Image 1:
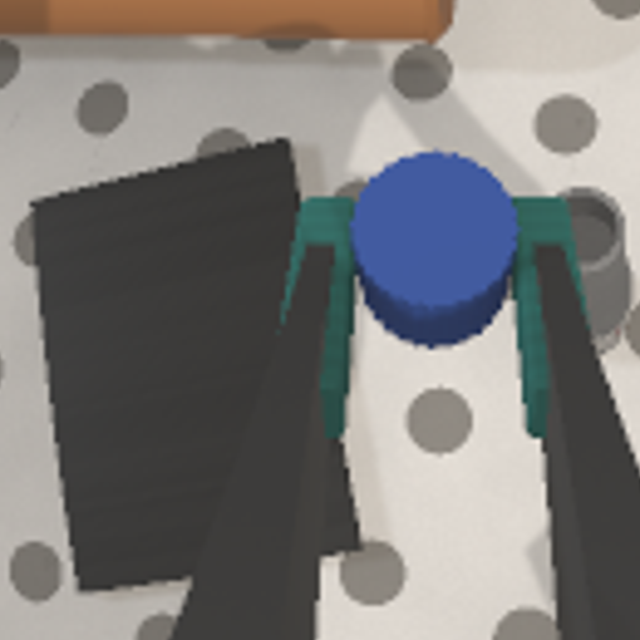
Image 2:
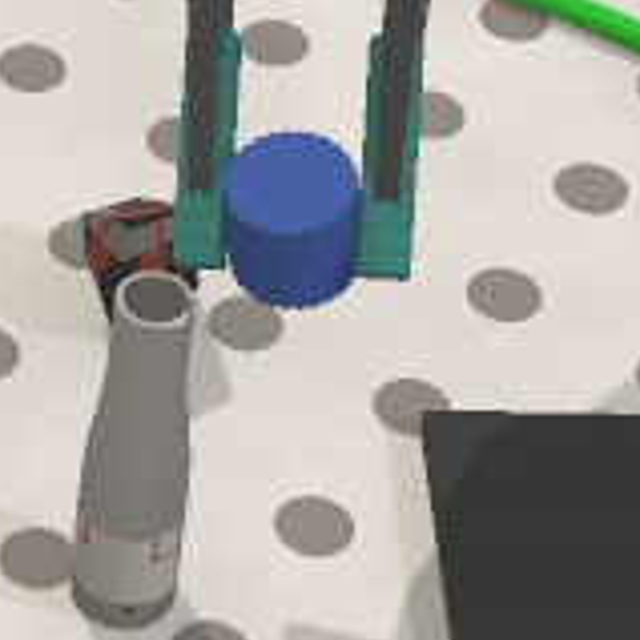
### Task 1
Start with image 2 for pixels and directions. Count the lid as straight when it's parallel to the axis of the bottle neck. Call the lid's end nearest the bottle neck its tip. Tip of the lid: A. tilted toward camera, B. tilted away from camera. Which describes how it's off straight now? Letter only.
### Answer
B
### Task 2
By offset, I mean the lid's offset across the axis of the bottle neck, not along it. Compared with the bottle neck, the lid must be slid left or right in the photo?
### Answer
Left
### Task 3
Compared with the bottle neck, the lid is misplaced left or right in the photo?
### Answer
Right
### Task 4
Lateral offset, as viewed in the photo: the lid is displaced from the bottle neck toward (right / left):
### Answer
Right
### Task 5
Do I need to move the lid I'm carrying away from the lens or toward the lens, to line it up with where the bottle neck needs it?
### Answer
I need to move it toward the lens.
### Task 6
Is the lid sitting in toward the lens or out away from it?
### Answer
out
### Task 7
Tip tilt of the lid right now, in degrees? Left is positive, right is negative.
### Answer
-7.9°
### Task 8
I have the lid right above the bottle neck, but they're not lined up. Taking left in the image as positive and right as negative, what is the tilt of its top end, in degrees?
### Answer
7.9°
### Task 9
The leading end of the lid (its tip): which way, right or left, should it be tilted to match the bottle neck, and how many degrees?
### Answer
Left, 7.9°
